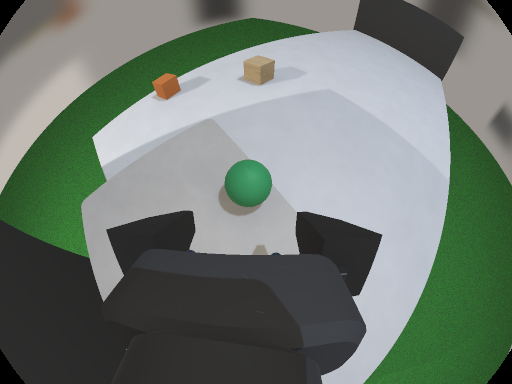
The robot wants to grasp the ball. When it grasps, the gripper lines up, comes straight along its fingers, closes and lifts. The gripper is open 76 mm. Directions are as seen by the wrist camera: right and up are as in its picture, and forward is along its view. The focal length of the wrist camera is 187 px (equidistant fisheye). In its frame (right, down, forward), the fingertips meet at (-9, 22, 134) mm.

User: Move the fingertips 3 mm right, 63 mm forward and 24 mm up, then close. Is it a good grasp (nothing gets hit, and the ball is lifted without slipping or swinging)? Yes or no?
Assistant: Yes
